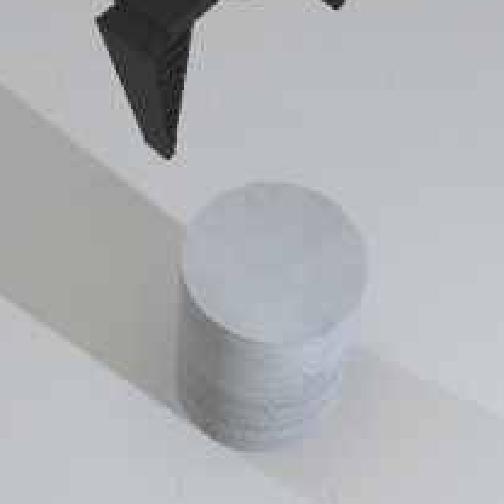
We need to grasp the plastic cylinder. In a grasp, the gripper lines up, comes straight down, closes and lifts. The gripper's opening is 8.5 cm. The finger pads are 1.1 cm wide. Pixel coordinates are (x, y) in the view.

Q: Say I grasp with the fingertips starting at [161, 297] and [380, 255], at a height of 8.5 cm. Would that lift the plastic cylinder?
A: Yes
